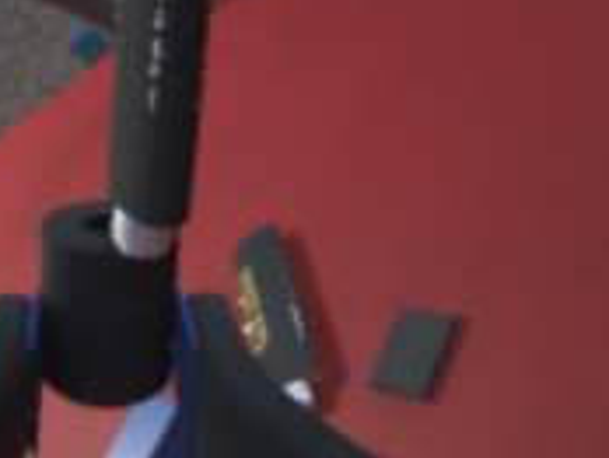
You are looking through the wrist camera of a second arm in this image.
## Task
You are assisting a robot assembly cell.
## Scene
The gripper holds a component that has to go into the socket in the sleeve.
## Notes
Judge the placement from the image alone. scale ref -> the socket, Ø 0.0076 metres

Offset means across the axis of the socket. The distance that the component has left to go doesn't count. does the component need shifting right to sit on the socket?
no

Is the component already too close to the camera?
Yes

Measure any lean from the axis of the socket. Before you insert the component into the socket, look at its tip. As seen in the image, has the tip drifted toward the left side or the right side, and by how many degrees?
The left side, 3.1 degrees

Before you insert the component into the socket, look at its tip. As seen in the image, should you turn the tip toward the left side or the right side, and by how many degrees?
The right side, 3.1 degrees

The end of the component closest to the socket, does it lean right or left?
It leans left.
